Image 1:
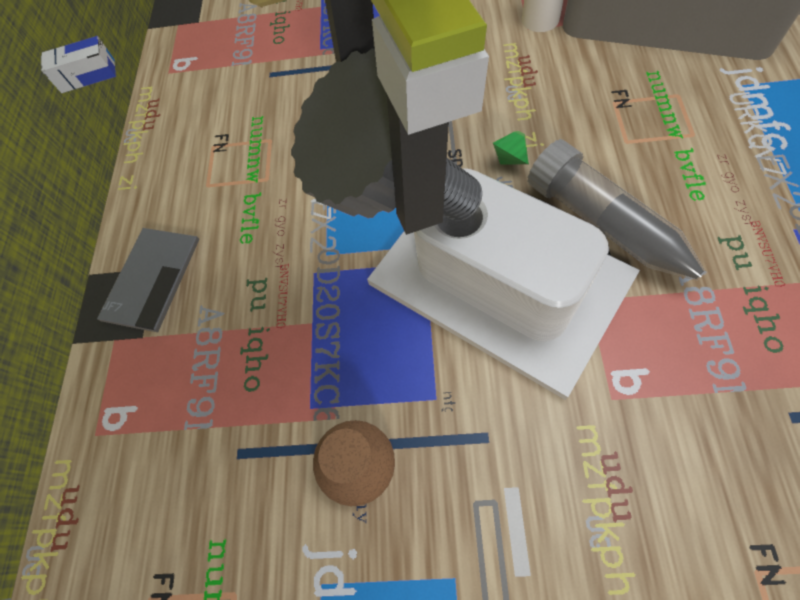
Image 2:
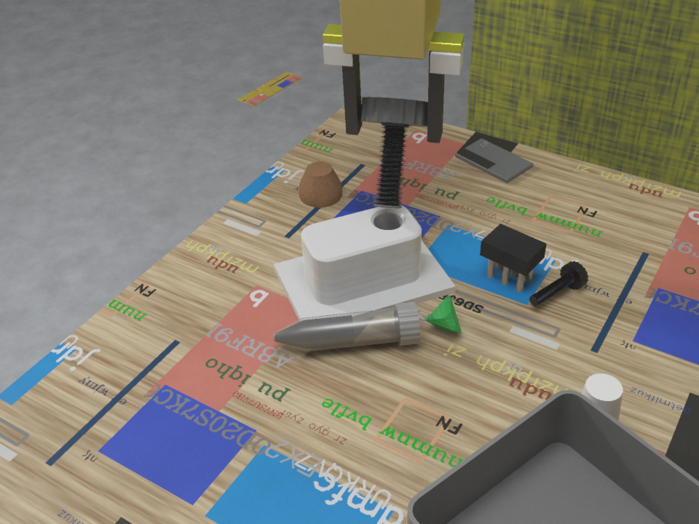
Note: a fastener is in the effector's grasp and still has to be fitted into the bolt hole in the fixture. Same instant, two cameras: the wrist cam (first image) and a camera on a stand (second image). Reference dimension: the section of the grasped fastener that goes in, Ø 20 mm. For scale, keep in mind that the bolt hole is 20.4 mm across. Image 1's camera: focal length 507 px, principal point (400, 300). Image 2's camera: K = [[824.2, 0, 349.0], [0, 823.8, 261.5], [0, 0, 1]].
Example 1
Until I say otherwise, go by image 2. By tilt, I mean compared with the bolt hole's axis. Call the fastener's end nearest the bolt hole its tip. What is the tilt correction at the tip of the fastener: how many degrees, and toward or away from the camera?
33° away from the camera
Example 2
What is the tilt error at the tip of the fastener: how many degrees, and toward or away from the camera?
33° toward the camera
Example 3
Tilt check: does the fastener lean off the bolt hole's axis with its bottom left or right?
left
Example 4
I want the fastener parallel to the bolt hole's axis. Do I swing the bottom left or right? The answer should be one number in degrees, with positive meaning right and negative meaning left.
5
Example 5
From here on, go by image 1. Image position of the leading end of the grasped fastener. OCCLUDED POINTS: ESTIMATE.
(462, 198)
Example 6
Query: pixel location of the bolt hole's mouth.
(459, 214)
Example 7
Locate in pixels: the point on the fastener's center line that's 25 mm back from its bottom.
(429, 178)
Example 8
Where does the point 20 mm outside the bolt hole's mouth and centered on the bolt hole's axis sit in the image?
(459, 186)
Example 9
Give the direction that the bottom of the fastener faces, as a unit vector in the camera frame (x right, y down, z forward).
[0.58, 0.14, 0.80]
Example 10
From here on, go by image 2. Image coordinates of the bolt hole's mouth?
(388, 219)
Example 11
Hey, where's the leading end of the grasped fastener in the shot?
(387, 206)
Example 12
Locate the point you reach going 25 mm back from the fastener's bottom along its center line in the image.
(391, 170)
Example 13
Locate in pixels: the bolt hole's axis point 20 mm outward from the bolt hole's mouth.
(388, 195)
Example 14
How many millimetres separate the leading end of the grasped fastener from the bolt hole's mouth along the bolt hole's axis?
11 mm
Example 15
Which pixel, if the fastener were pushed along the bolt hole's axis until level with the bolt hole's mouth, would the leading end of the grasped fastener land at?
(387, 220)
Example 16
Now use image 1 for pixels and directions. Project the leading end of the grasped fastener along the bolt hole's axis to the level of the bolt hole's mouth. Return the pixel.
(461, 213)
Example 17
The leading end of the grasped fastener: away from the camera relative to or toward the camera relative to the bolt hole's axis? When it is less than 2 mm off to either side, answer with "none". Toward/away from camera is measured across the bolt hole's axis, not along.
none
